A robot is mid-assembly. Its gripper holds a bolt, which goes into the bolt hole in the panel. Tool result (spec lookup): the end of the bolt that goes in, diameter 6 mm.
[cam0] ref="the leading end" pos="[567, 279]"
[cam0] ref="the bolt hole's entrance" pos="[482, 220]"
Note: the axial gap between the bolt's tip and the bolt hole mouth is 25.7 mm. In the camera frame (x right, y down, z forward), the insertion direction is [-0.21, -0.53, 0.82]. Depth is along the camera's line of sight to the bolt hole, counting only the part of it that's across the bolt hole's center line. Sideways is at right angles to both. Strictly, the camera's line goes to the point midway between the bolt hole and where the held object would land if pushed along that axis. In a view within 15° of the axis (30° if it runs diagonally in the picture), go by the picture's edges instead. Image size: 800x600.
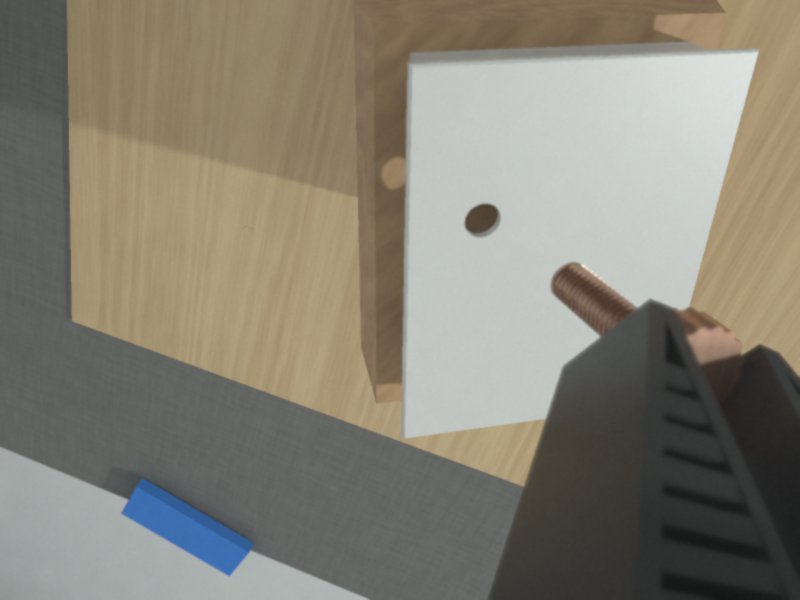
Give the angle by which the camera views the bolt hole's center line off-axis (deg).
32°

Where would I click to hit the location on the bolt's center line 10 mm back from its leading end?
[607, 312]

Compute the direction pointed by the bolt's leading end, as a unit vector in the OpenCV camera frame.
[-0.33, -0.46, 0.82]

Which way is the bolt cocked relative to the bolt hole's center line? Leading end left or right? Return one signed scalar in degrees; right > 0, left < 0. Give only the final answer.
-8

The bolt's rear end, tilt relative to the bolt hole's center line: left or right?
right

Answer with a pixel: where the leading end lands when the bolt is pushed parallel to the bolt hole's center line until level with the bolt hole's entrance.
[508, 204]

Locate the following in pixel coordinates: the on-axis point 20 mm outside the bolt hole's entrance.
[522, 278]
